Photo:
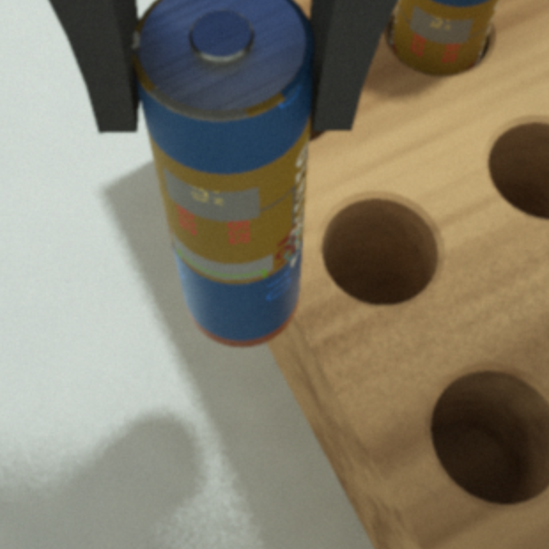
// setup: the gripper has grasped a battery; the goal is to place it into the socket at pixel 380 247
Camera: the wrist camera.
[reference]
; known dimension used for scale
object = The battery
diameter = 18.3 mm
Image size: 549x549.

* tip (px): (242, 292)
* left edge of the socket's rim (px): (322, 241)
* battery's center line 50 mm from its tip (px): (228, 123)
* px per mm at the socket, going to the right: 5.9
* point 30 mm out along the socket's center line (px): (401, 164)
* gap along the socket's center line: 9.1 mm
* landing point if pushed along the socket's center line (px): (243, 312)
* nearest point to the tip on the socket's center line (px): (385, 225)
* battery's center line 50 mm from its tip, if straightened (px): (229, 129)
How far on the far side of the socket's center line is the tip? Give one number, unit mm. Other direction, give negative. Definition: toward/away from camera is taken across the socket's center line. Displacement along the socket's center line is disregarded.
-14.5
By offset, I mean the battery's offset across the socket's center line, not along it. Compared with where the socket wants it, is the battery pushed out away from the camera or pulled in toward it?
Pulled in
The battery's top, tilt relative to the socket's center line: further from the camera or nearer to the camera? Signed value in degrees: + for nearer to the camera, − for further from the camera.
-1.0
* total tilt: 1.0°
